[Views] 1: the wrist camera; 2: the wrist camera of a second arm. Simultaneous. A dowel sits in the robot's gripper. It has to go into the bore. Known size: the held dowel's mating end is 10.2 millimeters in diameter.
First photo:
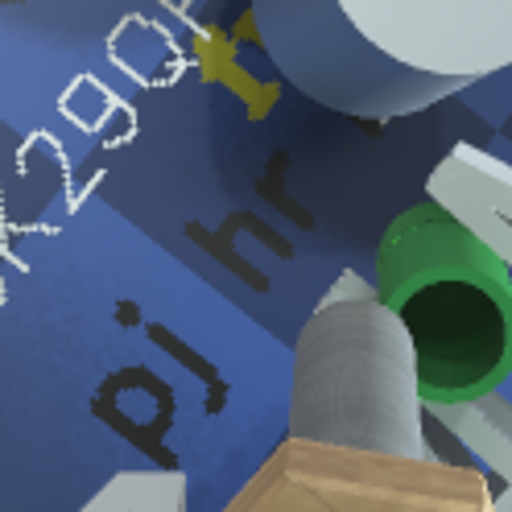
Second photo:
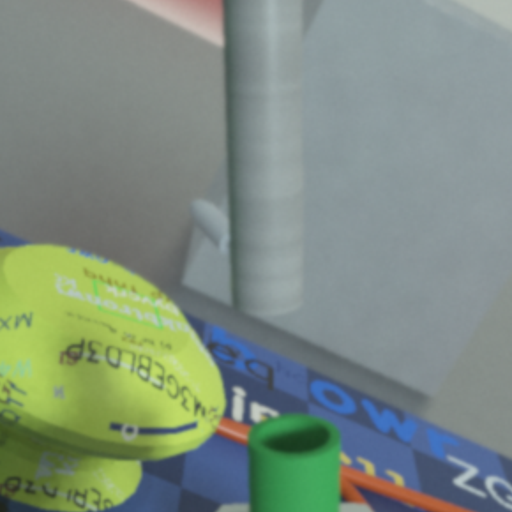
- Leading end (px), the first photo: (354, 356)
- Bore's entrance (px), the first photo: (450, 335)
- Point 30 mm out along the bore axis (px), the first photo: (463, 431)
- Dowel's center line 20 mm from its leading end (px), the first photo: (354, 425)
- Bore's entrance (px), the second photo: (293, 435)
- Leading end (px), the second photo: (266, 301)
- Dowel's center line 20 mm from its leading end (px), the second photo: (264, 164)
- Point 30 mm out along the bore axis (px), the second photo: (292, 233)
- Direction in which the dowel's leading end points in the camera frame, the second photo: [0.01, 0.93, 0.38]
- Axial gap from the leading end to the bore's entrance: 17.1 mm
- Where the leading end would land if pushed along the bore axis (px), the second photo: (268, 408)
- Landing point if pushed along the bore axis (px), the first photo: (355, 307)
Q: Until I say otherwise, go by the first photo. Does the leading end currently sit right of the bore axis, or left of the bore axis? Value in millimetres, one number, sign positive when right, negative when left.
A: -8.8
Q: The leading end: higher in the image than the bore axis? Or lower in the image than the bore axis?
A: Higher
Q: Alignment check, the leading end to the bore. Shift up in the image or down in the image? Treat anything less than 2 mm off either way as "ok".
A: Down
